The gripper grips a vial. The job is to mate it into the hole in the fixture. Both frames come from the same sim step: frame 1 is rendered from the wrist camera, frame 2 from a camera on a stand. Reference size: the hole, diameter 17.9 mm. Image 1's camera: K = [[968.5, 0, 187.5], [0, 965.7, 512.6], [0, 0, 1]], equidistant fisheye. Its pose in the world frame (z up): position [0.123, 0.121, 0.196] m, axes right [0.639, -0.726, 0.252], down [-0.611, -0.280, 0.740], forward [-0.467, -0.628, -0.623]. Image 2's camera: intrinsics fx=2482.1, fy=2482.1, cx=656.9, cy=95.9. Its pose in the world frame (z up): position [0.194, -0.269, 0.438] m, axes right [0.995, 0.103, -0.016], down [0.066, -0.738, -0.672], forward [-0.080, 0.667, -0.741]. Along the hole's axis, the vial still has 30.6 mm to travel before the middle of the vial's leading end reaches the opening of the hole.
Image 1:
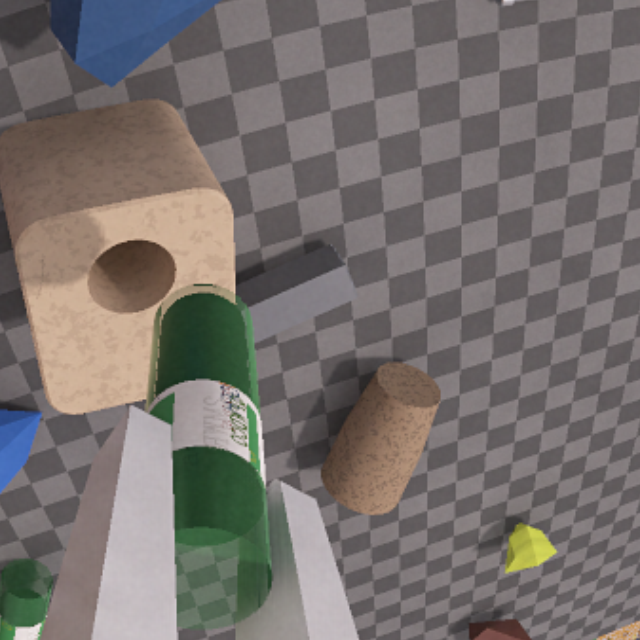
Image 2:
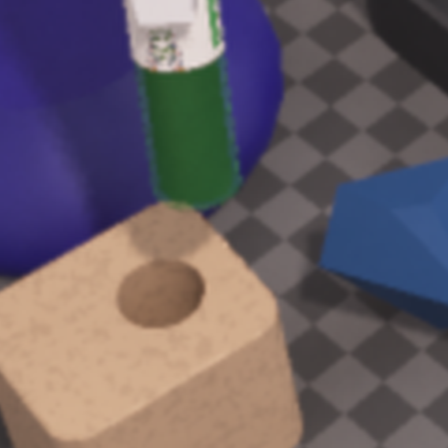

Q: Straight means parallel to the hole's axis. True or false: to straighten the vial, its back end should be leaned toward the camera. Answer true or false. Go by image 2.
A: true
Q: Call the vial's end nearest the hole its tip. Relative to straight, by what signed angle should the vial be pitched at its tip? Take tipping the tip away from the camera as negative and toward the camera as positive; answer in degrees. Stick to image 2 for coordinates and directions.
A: -18°
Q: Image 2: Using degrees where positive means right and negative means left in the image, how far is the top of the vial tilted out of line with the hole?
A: 5°
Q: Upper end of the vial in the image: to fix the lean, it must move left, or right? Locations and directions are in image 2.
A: left
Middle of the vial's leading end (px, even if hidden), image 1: [203, 325]
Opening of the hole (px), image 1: [132, 277]
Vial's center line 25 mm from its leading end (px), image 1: [202, 406]
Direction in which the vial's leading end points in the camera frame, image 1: [0.02, -0.64, 0.77]
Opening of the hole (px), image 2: [160, 293]
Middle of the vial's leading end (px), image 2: [197, 190]
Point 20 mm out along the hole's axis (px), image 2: [144, 230]
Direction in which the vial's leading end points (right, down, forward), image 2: [0.03, 0.87, 0.49]
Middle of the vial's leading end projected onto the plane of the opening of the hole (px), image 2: [220, 288]
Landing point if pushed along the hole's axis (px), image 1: [160, 229]
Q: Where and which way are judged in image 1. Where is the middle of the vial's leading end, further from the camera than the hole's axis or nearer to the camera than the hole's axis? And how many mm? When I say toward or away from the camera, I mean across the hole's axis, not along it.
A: Nearer, 8.3 mm
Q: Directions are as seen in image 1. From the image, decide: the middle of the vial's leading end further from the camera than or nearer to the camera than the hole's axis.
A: Nearer
